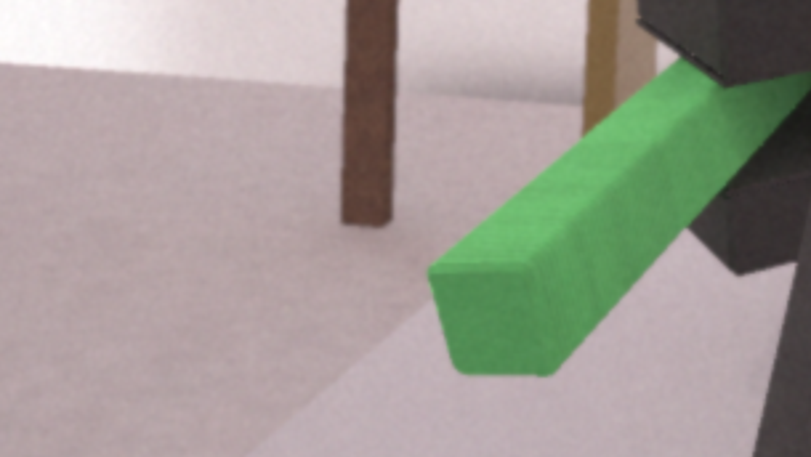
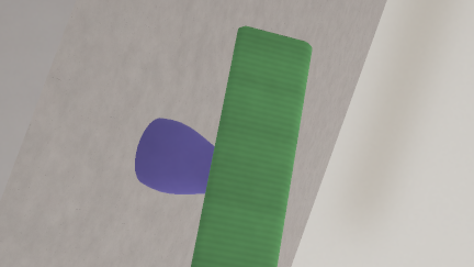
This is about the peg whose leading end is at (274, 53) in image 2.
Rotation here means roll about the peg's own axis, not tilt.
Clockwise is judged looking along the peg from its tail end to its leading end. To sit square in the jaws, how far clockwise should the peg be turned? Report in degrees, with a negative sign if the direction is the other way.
-10.3
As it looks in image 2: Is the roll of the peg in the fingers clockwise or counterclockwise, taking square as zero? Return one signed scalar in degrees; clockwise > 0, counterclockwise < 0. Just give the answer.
+10.3
